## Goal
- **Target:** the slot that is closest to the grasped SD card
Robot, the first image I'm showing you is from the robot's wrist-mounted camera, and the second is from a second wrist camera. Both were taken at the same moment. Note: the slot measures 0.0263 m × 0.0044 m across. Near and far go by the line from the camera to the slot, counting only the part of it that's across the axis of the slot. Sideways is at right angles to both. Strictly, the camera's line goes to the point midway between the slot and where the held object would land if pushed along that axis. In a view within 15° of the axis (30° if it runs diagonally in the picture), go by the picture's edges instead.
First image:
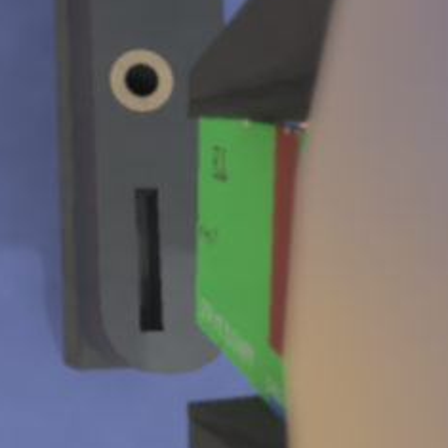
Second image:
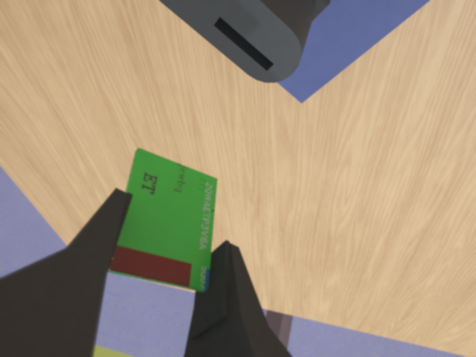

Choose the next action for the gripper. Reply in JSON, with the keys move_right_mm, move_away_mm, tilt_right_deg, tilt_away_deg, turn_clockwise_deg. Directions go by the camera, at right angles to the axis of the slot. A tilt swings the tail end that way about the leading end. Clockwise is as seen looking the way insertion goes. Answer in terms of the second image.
{"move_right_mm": 0.8, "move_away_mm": -4.2, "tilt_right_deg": -15, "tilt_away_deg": -3, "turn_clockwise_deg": 0}
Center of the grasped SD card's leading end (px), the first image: (206, 219)
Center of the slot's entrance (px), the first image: (148, 259)
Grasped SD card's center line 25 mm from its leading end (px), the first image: (277, 263)
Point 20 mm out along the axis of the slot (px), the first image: (170, 249)
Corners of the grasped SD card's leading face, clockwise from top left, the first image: (199, 113), (217, 113), (213, 320), (195, 321)
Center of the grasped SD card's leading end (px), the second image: (178, 165)
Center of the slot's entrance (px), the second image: (244, 45)
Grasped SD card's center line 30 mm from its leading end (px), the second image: (161, 273)
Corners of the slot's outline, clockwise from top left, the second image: (219, 16), (274, 64), (266, 71), (213, 25)
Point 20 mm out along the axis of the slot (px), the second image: (229, 73)
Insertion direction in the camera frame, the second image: [0.27, -0.73, 0.63]
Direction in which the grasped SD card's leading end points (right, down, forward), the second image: [0.04, -0.85, 0.53]
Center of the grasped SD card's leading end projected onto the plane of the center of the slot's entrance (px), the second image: (238, 52)
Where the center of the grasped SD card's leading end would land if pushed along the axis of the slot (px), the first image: (125, 260)
